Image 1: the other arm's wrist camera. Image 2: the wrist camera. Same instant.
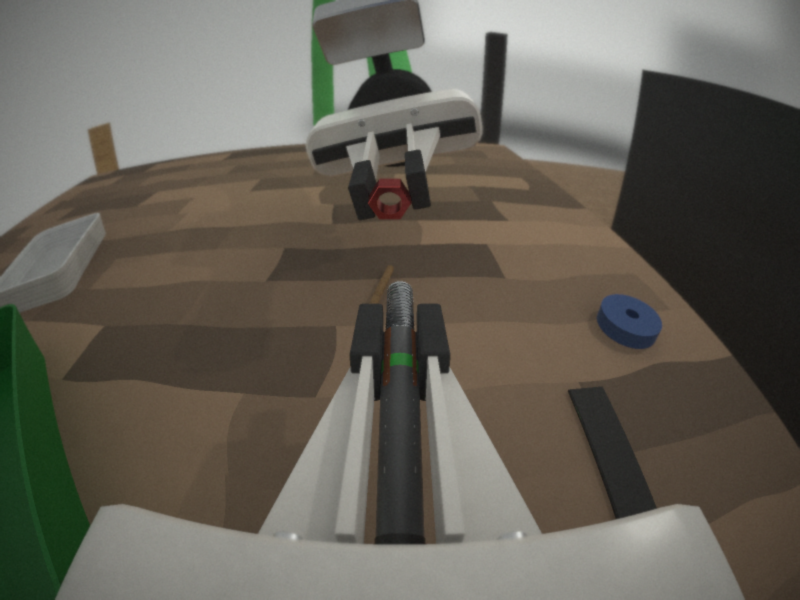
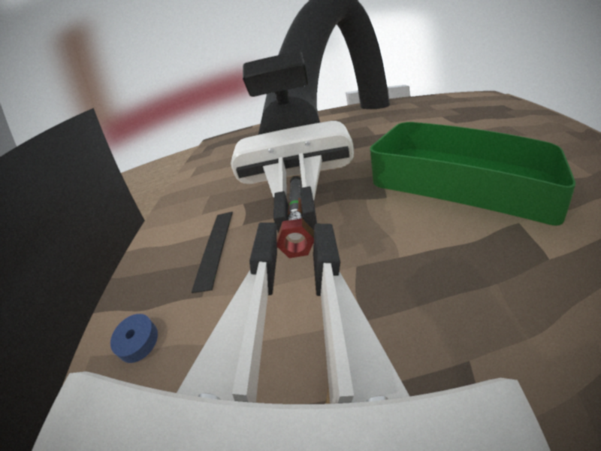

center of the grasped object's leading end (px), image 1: (389, 203)
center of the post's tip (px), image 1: (400, 290)
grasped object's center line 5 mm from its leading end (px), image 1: (389, 198)
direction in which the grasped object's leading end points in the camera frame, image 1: [0.00, 0.67, -0.74]
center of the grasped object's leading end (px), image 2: (295, 233)
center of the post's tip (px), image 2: (295, 233)
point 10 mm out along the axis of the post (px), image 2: (295, 242)
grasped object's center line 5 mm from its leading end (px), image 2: (295, 239)
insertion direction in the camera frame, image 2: [-0.01, -0.47, 0.88]
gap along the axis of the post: 34.5 mm
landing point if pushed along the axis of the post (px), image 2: (296, 205)
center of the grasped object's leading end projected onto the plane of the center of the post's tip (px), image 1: (387, 248)
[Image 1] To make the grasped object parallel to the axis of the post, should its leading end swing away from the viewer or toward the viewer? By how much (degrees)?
0 degrees
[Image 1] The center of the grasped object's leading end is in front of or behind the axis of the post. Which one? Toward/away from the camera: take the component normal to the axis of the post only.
in front
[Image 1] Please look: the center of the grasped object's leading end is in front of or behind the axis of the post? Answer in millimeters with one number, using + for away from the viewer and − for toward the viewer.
-19.1
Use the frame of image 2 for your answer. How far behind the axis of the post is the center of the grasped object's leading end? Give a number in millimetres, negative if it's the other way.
-19.8
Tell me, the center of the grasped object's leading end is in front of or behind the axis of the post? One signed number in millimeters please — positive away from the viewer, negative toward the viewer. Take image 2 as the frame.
-19.8
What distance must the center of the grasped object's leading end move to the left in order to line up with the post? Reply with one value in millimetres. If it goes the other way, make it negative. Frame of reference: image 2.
0.1
